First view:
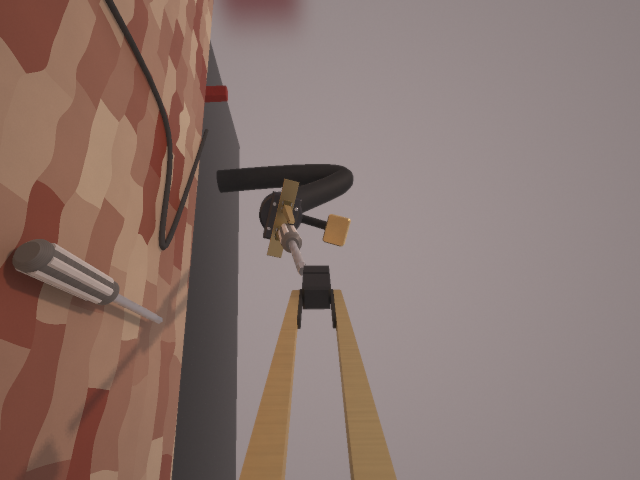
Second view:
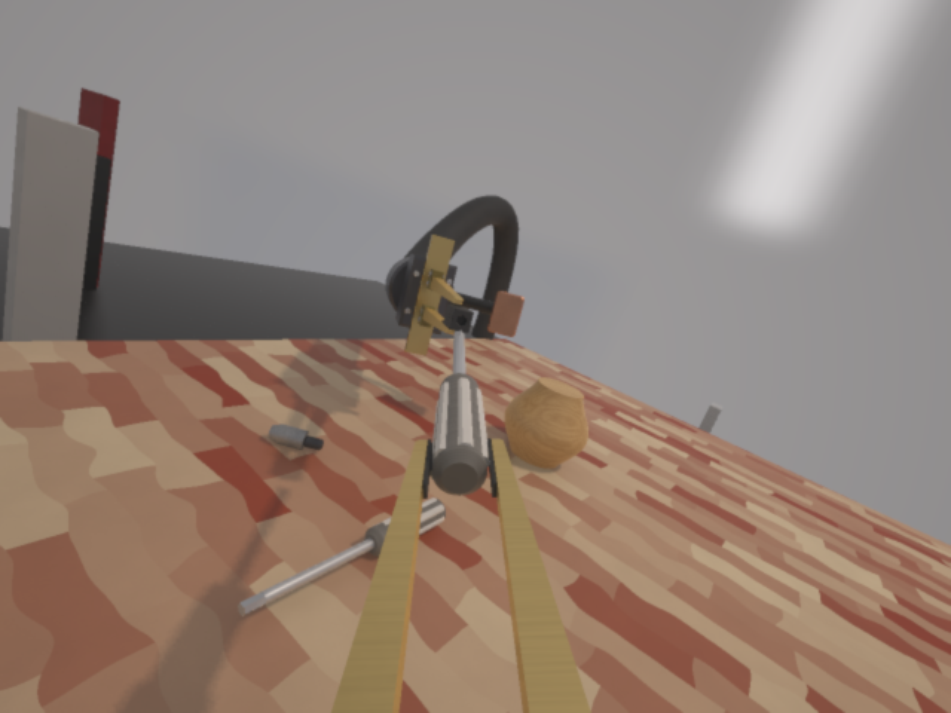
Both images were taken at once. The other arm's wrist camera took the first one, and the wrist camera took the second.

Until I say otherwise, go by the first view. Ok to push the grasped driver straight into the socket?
No. Swing the grasped driver's rear end 8° right and 10° toward the camera, pivoting on its tip. Roll it 5° counterclockwise, as seen from its rear end. Move the grasped driver 7.6 mm right and 2.2 mm toward the camera. Then push it straight in.

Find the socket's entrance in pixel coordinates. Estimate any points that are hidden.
[316, 275]

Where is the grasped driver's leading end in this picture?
[303, 271]

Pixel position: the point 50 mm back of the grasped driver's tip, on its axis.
[295, 251]

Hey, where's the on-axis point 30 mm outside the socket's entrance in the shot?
[316, 253]

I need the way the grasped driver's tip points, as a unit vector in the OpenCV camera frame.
[0.17, 0.19, -0.97]

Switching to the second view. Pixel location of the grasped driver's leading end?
[459, 335]

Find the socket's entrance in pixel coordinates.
[461, 321]

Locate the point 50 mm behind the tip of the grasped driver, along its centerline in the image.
[459, 365]

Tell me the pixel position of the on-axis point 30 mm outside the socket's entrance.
[473, 329]

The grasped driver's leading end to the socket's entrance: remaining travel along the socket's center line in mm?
8.9 mm

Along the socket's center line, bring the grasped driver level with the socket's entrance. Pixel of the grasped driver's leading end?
[456, 332]

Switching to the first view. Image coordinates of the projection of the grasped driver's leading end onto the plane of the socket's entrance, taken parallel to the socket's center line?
[302, 278]

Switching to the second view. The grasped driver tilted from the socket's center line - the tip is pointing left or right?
right

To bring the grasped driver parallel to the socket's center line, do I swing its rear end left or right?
right
